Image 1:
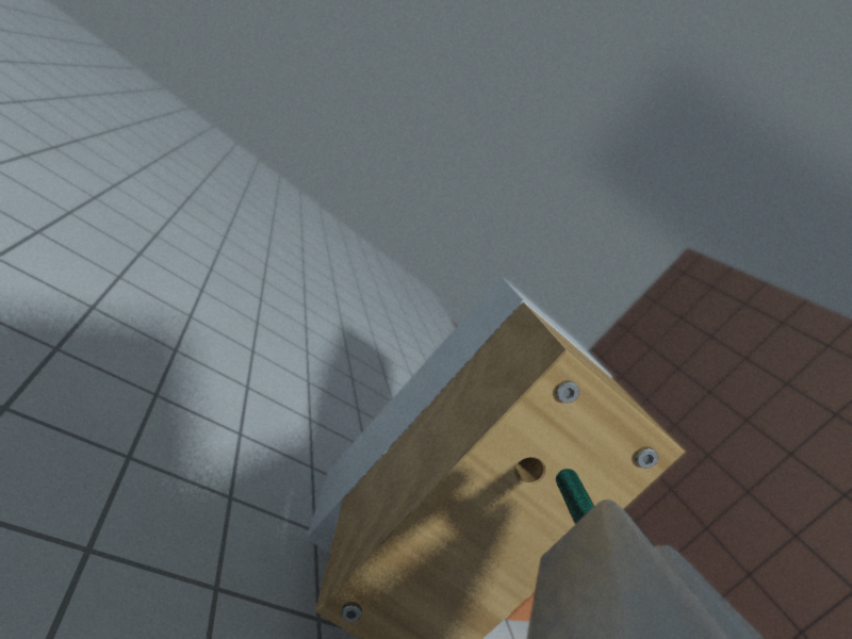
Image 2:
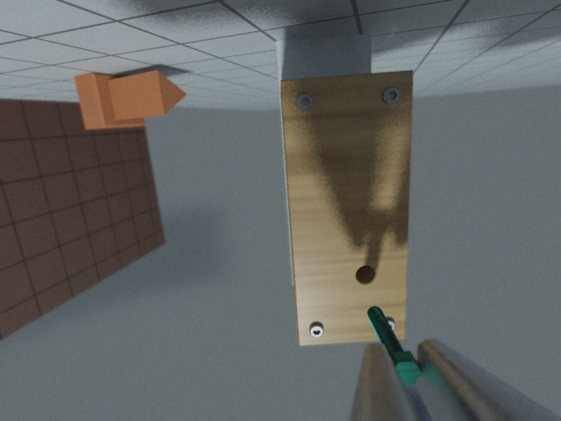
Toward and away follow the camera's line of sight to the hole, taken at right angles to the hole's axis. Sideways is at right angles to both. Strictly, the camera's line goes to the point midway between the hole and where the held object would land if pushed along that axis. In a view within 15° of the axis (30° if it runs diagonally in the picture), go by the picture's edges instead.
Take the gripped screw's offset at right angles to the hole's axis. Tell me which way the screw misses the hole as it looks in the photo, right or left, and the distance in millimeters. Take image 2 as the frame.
Left, 3 millimeters
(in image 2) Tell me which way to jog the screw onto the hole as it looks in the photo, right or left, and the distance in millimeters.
Right, 3 millimeters
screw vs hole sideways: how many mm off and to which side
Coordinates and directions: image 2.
3 mm, left
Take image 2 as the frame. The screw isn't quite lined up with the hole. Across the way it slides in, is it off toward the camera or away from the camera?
away
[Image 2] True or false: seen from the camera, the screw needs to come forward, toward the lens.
True
